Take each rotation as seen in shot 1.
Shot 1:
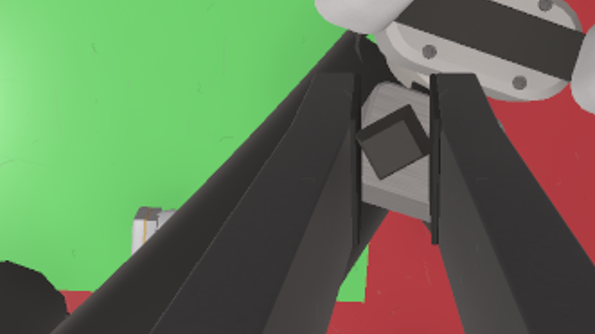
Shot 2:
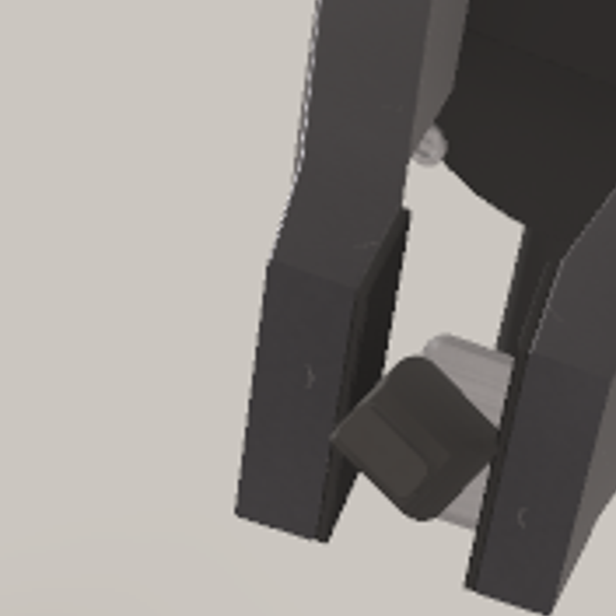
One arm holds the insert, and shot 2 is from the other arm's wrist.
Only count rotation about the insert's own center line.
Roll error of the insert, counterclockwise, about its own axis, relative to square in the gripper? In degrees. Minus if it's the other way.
29
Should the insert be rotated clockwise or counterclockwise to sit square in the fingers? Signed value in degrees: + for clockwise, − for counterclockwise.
29
